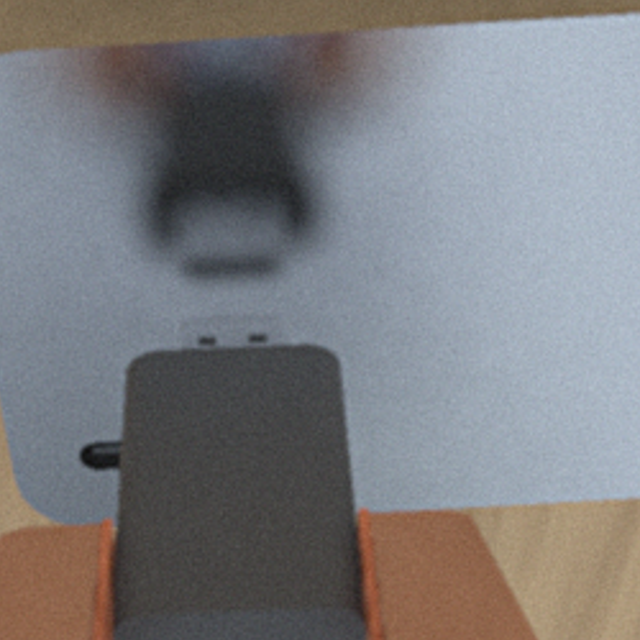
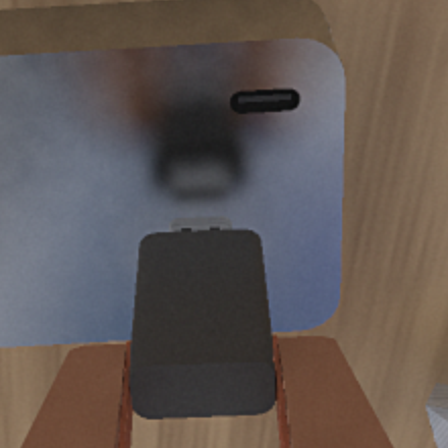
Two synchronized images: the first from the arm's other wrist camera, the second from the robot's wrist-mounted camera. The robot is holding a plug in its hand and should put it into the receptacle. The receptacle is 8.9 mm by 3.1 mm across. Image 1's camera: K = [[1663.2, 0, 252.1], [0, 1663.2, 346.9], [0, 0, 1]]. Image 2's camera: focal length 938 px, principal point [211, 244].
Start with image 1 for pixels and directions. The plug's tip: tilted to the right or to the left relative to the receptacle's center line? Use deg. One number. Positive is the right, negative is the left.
0
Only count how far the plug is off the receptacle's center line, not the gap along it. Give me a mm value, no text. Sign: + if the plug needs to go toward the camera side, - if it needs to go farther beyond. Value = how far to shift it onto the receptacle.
-16.2
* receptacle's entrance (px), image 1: [132, 454]
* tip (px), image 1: [232, 326]
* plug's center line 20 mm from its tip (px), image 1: [236, 510]
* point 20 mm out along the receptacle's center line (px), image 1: [123, 636]
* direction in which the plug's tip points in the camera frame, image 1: [-0.02, -0.61, 0.79]
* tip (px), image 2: [200, 224]
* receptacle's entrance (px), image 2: [265, 101]
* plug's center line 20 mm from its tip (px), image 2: [201, 317]
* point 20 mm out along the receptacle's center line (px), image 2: [277, 179]
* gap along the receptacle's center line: 3.7 mm
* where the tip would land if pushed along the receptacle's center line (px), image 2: [200, 209]
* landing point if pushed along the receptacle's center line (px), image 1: [232, 297]
